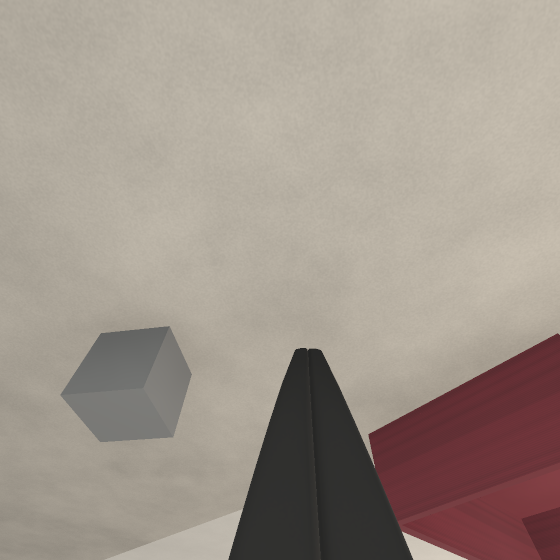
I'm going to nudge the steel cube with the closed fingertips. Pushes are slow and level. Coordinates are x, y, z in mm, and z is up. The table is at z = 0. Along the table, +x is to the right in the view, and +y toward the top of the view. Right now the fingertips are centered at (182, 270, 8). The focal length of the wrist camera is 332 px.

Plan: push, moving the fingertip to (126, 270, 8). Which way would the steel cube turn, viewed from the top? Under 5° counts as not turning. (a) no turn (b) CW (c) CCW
c

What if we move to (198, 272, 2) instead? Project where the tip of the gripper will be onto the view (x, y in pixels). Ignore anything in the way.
(349, 338)

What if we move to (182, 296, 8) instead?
(311, 297)

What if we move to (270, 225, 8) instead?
(507, 430)

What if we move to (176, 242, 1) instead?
(288, 389)

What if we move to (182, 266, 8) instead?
(306, 362)
